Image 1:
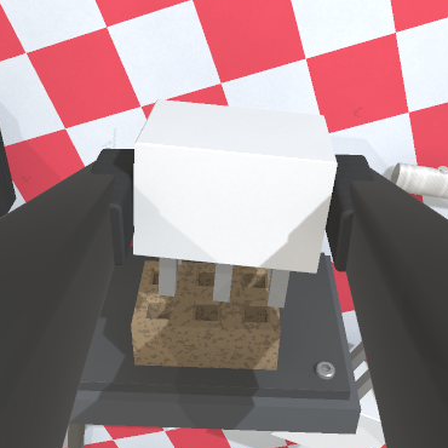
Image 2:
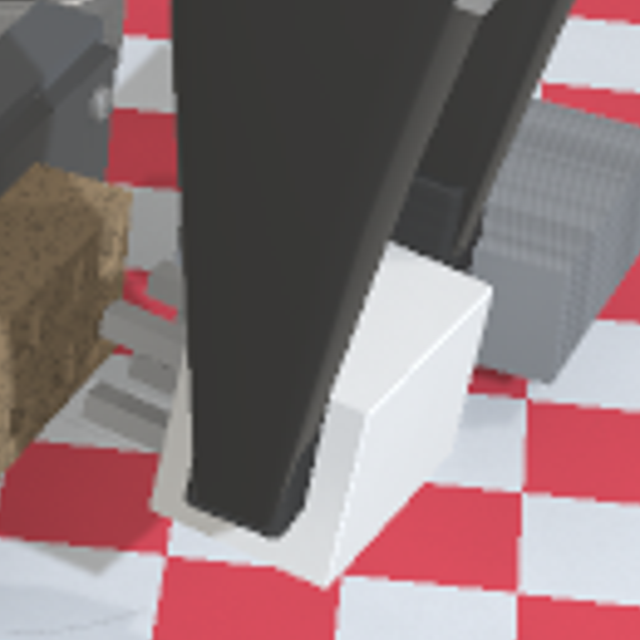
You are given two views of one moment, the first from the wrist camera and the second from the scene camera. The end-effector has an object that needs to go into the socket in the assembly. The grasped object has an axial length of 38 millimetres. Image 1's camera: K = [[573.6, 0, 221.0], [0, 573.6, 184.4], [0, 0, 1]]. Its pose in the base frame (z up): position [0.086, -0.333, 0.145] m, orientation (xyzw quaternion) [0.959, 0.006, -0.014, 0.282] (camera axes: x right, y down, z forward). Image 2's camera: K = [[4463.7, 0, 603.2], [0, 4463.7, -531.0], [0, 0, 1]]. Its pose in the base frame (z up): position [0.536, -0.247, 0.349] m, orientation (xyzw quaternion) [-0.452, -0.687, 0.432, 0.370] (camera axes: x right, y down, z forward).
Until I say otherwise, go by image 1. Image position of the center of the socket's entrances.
(208, 293)

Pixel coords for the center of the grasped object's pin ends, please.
(223, 279)

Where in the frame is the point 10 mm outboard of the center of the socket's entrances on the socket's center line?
(208, 263)

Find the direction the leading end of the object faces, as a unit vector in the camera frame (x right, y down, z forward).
[-0.08, 0.89, 0.46]

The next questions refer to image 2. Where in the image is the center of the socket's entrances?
(66, 333)

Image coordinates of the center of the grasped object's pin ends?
(145, 317)

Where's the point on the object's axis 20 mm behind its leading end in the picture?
(285, 379)

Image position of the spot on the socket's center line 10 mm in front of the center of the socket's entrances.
(137, 354)

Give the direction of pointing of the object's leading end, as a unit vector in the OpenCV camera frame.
[-0.90, -0.33, 0.29]

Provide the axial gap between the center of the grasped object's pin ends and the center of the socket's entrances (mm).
12.1

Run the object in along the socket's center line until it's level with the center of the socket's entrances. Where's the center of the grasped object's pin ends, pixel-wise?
(57, 291)

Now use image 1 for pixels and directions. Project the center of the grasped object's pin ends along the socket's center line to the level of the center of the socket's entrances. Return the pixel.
(222, 317)

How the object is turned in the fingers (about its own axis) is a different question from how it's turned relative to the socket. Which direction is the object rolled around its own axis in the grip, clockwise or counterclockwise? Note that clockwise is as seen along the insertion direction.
clockwise

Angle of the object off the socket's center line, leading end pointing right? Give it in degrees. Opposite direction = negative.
-4

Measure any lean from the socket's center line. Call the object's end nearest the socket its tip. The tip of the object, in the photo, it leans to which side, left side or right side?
left

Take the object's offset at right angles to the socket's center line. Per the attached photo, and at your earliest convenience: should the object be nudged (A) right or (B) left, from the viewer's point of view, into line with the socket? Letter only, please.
B

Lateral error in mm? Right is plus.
3.6 mm

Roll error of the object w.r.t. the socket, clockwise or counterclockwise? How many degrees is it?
2° clockwise

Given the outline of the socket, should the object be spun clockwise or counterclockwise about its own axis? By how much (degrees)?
2° counterclockwise

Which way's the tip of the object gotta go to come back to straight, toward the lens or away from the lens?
Away

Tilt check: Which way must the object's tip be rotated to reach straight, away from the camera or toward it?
The tip must be rotated 5° away from the camera.

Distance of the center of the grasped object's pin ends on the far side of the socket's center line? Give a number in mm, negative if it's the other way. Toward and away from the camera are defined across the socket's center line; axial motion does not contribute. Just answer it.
-8.4

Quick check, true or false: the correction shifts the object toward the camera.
False

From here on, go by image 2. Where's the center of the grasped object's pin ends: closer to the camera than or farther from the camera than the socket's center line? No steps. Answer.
closer

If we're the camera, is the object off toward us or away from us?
toward us

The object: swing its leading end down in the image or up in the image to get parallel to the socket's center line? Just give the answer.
down
